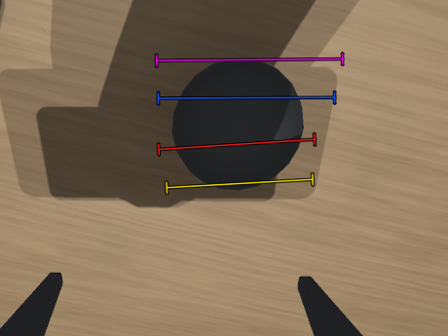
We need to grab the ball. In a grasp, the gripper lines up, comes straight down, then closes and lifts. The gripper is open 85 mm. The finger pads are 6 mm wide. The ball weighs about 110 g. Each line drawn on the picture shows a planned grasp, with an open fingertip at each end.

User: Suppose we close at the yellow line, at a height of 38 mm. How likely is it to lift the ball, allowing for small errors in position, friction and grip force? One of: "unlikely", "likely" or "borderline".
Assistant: unlikely
